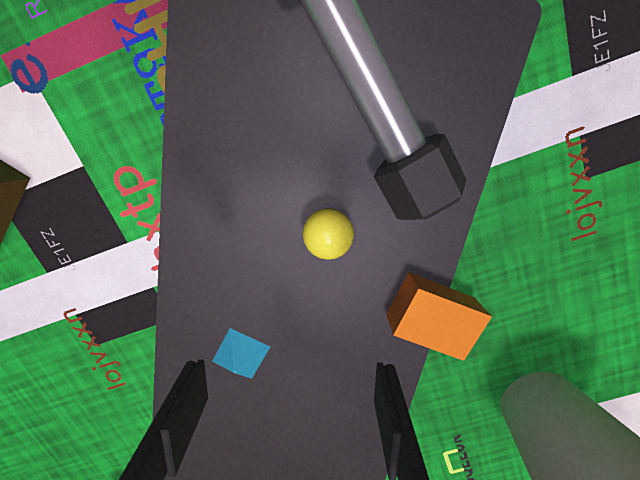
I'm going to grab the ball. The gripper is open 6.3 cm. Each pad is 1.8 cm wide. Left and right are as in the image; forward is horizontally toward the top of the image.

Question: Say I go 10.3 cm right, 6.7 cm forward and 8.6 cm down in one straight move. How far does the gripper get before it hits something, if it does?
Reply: About 13.1 cm
